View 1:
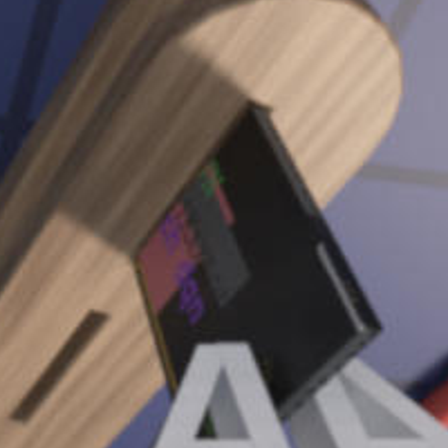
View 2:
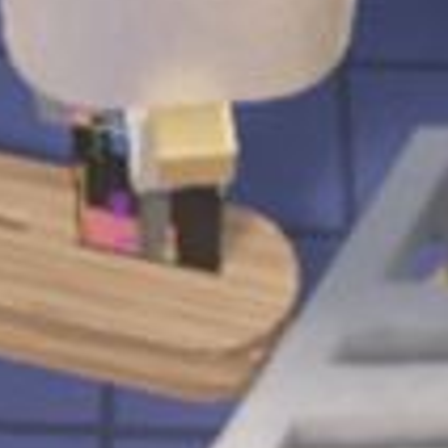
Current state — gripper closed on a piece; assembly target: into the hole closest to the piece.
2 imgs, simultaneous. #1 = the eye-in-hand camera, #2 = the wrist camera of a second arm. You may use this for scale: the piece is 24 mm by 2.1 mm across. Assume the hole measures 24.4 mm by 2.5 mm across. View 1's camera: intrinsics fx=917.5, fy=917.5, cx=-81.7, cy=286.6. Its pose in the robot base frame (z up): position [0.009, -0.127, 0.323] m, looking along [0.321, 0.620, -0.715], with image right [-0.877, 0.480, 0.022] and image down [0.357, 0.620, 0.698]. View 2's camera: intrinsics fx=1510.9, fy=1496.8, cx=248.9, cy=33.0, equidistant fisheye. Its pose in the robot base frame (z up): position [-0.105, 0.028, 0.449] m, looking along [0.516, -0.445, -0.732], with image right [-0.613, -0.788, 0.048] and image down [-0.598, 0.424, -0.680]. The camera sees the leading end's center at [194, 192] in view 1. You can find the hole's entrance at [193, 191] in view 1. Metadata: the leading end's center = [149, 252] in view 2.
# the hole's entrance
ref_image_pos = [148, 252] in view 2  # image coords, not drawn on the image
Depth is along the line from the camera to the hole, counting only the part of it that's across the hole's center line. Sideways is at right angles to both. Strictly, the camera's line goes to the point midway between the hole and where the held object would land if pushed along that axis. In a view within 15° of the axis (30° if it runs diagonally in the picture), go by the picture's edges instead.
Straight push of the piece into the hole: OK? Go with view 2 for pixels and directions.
Yes. It's lined up and straight, so guide it straight in.
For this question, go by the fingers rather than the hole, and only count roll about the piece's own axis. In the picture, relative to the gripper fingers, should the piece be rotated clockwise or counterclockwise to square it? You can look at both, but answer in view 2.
It should be rotated counterclockwise.
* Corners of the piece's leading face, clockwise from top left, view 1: [251, 105], [267, 111], [146, 267], [131, 262]
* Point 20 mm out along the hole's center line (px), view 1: [242, 318]
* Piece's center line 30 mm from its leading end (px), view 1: [274, 398]
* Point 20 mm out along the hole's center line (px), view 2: [148, 180]
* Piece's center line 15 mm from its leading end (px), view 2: [149, 198]
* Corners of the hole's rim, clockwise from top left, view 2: [80, 230], [222, 262], [218, 274], [76, 242]
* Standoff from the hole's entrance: 0 mm
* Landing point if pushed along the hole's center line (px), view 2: [149, 252]
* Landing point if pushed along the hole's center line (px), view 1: [194, 191]
